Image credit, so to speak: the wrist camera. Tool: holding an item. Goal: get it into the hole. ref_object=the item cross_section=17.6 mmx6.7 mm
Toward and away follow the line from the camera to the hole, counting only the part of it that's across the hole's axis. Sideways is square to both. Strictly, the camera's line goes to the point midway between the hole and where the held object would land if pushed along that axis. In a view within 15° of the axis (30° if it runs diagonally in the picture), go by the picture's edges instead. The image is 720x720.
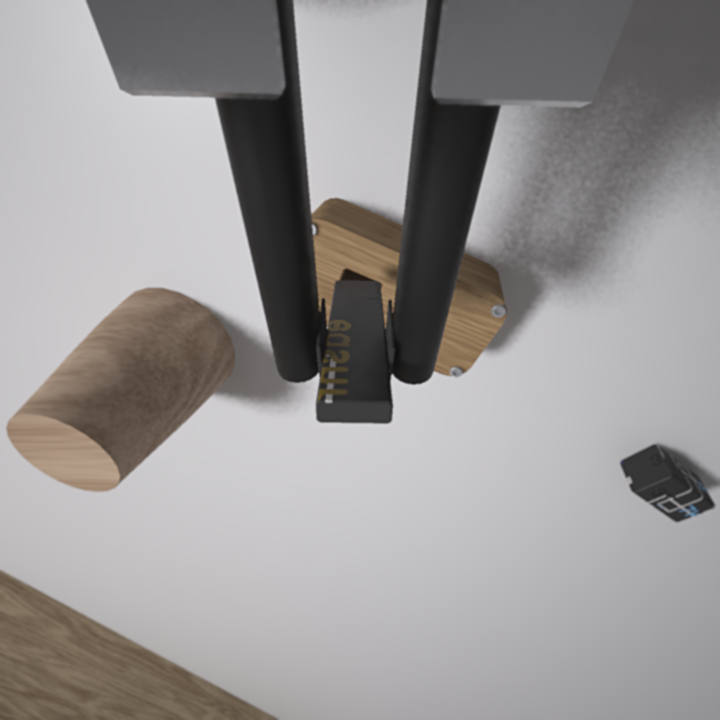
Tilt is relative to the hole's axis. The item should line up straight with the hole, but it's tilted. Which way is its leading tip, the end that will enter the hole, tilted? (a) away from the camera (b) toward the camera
a
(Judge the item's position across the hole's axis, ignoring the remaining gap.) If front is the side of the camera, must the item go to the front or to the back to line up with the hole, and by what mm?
To the back, 9.8 mm.
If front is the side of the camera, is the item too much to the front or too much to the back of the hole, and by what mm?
Too much to the front, 9.8 mm.
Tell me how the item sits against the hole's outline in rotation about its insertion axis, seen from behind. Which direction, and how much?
Counterclockwise, 20 degrees
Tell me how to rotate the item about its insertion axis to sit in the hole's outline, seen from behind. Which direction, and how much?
Clockwise, 20 degrees
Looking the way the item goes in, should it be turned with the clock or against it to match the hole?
With it
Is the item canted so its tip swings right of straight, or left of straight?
Left
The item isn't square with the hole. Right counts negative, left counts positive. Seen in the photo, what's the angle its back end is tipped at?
-8°
